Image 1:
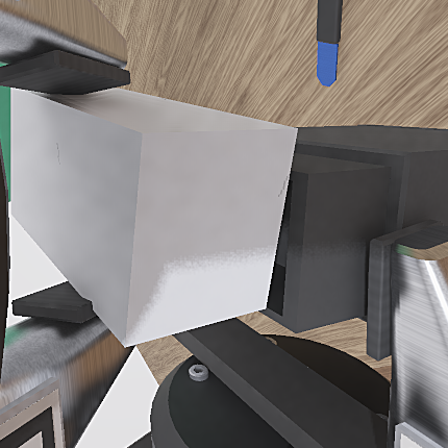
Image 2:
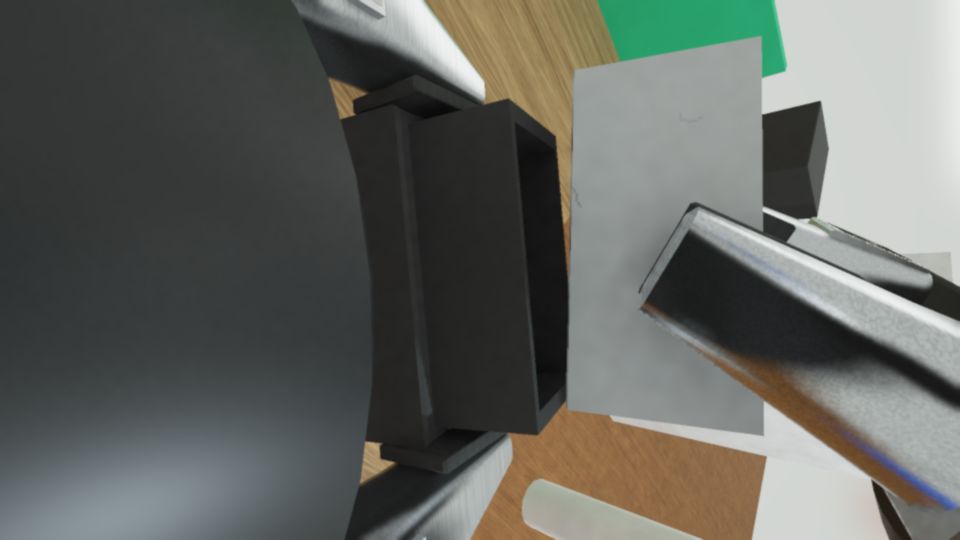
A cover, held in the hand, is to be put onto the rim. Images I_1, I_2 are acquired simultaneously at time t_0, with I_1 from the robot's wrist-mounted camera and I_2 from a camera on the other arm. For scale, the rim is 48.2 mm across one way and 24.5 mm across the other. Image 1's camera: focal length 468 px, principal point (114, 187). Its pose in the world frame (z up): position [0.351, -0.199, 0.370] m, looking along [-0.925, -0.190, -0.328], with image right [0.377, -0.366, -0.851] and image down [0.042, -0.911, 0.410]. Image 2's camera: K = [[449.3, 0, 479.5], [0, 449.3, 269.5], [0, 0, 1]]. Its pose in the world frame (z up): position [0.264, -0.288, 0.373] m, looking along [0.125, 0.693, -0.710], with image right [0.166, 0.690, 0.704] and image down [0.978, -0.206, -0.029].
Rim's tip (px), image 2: (548, 264)

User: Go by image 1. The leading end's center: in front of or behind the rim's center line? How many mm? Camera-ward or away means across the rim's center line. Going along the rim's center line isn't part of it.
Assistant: 0 mm

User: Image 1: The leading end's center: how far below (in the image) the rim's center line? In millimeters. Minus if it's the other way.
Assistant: -8

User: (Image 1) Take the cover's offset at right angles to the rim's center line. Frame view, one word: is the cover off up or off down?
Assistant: up

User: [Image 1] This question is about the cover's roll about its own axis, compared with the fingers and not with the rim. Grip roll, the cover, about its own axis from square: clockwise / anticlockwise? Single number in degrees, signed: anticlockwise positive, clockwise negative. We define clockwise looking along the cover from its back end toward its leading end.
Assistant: -18.4

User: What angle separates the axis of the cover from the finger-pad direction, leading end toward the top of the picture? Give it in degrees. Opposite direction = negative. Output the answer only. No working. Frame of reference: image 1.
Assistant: 0.0

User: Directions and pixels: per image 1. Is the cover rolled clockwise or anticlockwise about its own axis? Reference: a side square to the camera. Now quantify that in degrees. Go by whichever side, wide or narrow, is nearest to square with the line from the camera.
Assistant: 18.3° clockwise

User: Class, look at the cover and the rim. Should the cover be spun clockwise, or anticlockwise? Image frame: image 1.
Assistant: anticlockwise
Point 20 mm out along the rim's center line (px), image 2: (678, 253)
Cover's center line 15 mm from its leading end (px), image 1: (108, 182)
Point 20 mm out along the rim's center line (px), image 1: (111, 229)
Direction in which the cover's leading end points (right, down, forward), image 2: [-0.91, 0.00, 0.42]
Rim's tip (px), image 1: (206, 218)
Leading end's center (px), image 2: (587, 246)
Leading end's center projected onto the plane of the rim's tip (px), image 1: (200, 174)
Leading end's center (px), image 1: (178, 176)

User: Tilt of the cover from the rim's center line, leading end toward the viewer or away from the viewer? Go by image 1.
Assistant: Away

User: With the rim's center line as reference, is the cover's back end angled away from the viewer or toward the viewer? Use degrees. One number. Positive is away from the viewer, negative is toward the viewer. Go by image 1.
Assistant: -4.4
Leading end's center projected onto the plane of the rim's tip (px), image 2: (559, 249)
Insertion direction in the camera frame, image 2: [-0.90, 0.07, 0.43]
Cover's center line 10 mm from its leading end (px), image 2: (647, 245)
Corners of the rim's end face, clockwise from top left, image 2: (508, 98), (555, 136), (577, 386), (538, 435)
